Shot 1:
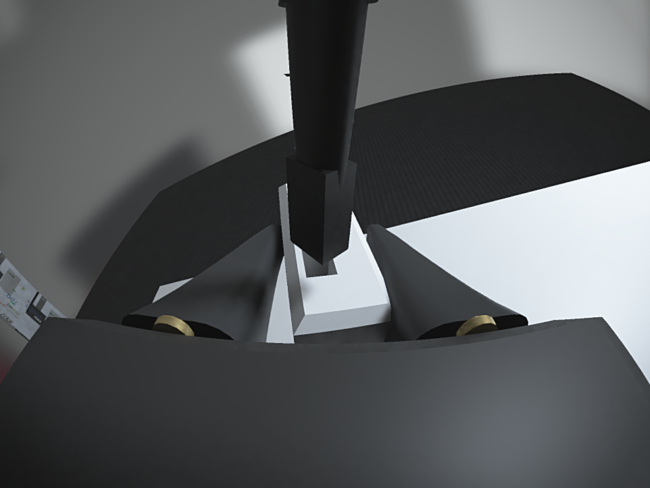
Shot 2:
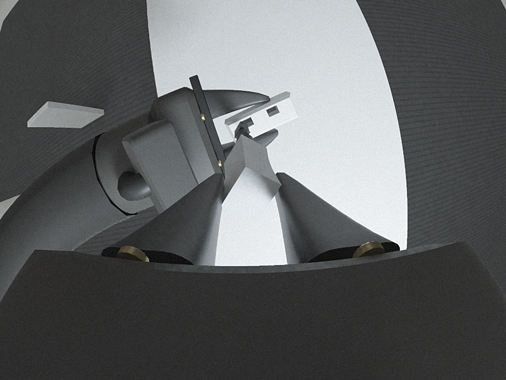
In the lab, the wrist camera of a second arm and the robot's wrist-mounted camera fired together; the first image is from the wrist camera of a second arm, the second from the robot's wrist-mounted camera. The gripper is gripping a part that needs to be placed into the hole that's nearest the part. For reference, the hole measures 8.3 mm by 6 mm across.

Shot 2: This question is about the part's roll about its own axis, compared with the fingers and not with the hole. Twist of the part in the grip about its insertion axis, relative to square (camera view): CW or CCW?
CW
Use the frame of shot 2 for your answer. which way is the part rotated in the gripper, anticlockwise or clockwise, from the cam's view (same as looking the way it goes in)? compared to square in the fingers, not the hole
clockwise
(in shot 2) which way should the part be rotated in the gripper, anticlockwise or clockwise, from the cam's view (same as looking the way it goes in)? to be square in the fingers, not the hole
anticlockwise
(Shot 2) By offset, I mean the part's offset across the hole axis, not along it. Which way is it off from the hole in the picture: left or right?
Left
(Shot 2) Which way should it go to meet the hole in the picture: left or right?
Right
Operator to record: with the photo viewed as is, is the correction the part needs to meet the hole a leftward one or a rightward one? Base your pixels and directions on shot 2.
Rightward
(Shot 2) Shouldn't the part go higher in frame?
Yes
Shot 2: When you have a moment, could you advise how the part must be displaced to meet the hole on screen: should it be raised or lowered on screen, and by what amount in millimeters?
Raised, 1.3 mm
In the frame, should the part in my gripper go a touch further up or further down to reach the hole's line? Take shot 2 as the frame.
up
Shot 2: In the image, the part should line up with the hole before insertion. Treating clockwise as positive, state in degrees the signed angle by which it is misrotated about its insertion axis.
-33°
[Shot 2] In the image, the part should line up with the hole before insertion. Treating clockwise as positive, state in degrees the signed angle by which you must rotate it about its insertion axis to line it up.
+33°
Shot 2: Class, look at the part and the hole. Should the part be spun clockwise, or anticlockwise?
clockwise
